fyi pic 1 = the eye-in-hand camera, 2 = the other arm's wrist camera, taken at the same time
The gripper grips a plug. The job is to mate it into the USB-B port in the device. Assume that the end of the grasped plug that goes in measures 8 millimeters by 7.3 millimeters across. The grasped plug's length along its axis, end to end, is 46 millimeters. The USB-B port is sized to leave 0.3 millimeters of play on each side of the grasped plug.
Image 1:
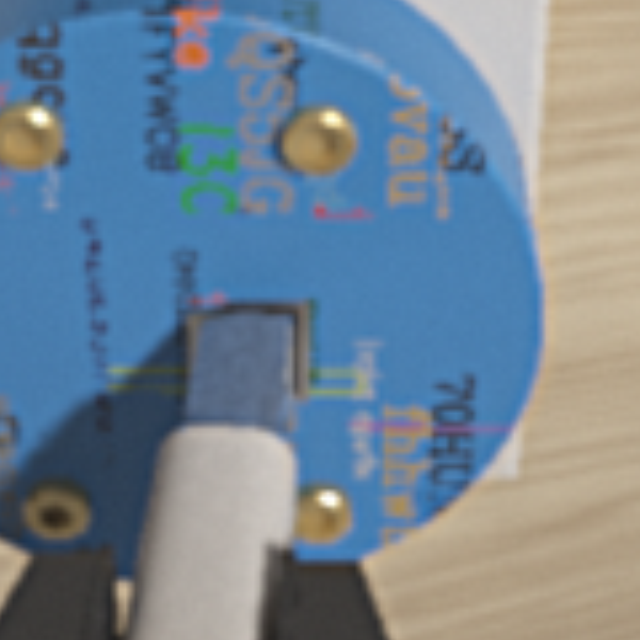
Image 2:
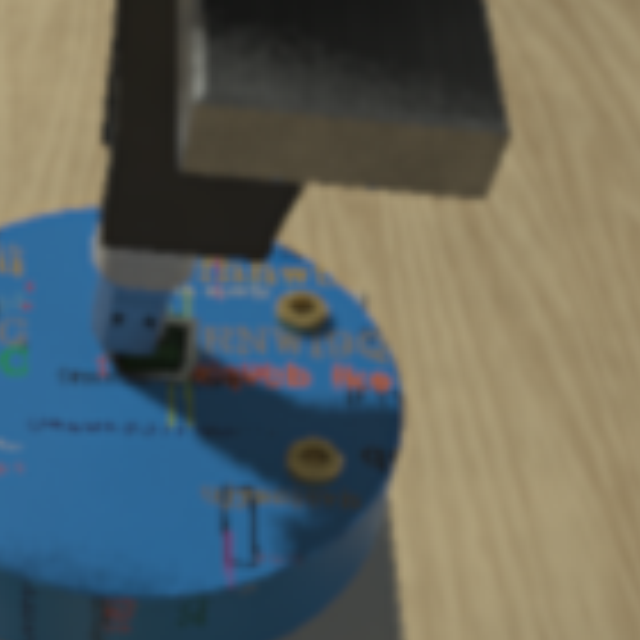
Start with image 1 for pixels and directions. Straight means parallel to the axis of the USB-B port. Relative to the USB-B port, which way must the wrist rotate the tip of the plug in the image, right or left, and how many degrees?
Left, 2.8 degrees
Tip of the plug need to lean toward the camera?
No
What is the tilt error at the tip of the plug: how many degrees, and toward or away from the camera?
5.3° toward the camera
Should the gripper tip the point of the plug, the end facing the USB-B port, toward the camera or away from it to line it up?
Away from it
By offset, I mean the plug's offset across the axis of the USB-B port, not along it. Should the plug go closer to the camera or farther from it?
Farther
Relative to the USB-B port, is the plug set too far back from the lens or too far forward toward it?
Too far forward toward the lens, 3 mm.
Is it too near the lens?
Yes
